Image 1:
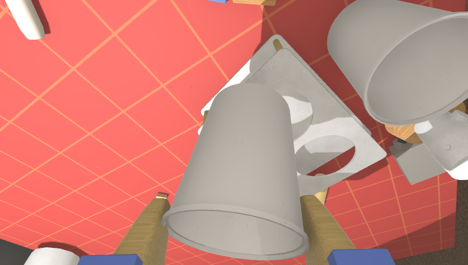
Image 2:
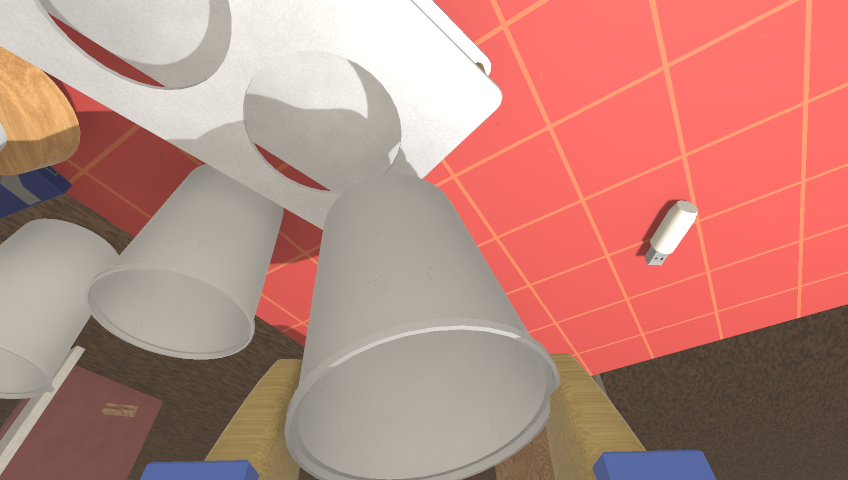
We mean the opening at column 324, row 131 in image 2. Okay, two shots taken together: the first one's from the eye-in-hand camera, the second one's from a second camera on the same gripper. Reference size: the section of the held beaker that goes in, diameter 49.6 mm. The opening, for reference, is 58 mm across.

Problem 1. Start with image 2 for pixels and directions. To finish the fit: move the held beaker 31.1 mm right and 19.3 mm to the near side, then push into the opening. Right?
No. That move goes the wrong way. Tilt the held beaker's rear end 7 degrees left and 10 degrees to the far side, pivoting on its leading end. Move the held beaker 31.1 mm left and 19.3 mm to the near side. Then slide it straight in.
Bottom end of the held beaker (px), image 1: (249, 115)
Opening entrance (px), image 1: (276, 120)
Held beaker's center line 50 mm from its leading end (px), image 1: (240, 187)
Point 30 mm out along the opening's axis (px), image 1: (283, 146)
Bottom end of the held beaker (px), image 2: (392, 235)
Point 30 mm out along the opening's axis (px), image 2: (308, 177)
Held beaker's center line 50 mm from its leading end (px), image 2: (412, 338)
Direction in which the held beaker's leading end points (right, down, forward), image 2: [-0.17, -0.56, 0.81]
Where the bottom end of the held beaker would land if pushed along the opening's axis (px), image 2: (395, 188)
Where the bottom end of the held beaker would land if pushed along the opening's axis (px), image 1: (246, 92)
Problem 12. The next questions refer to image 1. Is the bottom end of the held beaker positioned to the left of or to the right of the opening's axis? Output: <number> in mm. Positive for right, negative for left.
-18.0
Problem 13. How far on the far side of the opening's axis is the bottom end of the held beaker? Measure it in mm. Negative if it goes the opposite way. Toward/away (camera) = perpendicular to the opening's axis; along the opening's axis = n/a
-31.9
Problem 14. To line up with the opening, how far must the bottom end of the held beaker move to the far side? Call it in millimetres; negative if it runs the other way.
31.9
